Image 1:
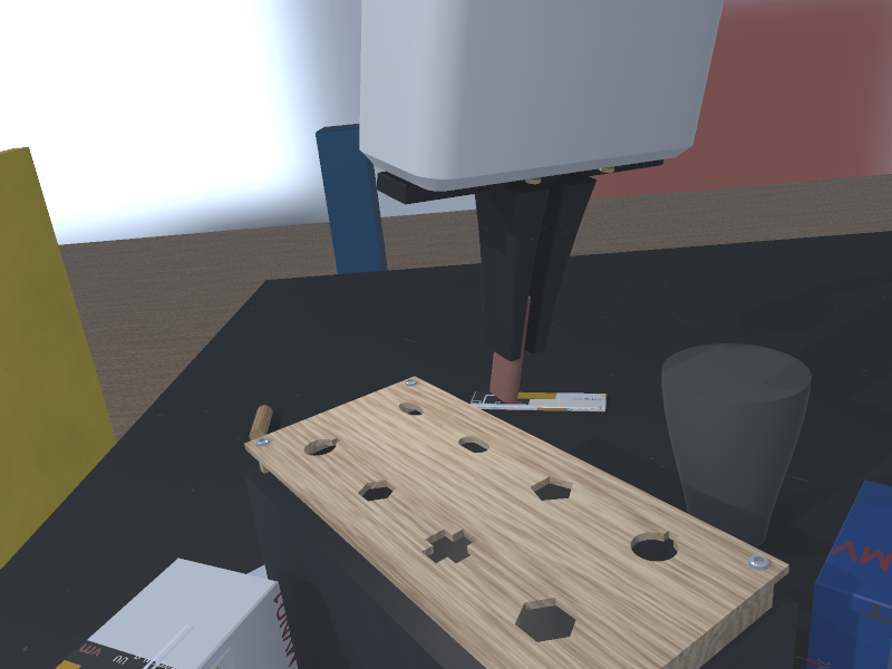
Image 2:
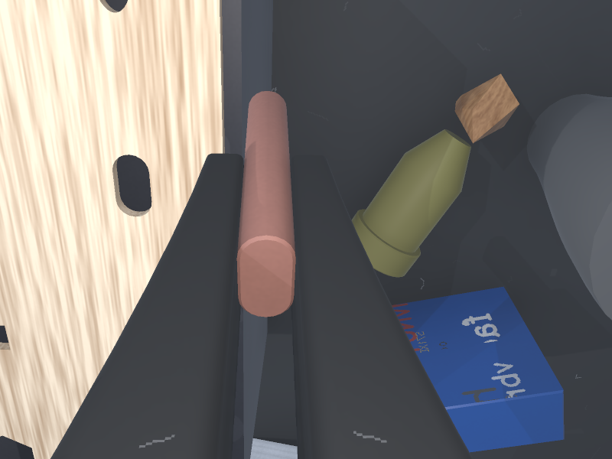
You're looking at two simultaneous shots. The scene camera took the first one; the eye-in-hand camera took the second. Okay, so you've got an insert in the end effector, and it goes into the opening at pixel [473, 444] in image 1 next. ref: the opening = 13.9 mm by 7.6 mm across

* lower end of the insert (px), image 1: (503, 395)
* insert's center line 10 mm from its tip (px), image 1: (506, 373)
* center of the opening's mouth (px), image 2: (132, 186)
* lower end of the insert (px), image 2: (267, 123)
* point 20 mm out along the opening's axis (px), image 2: (97, 228)
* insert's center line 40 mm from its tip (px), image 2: (266, 256)
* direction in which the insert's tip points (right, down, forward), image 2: [-0.05, -0.59, 0.81]
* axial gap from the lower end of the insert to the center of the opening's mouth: 4.0 mm
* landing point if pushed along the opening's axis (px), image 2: (269, 118)
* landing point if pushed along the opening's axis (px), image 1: (504, 404)

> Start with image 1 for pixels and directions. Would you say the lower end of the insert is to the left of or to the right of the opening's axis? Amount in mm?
right, 13.0 mm

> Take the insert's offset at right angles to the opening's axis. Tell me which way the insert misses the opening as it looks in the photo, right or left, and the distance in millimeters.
Right, 13.0 millimeters

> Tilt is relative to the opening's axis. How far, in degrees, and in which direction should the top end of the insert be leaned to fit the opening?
9.7° to the left

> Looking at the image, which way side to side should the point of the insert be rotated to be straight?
Right

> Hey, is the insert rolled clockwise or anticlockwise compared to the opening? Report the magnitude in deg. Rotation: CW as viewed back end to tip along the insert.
0.0°

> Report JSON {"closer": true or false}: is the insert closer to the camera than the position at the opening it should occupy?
{"closer": false}

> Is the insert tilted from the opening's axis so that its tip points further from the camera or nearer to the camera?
further

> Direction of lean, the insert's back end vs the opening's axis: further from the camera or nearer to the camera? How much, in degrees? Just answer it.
nearer, 5.2°

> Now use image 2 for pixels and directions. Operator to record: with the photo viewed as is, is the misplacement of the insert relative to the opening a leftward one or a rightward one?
Rightward

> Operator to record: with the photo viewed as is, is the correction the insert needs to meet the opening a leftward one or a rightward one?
Leftward
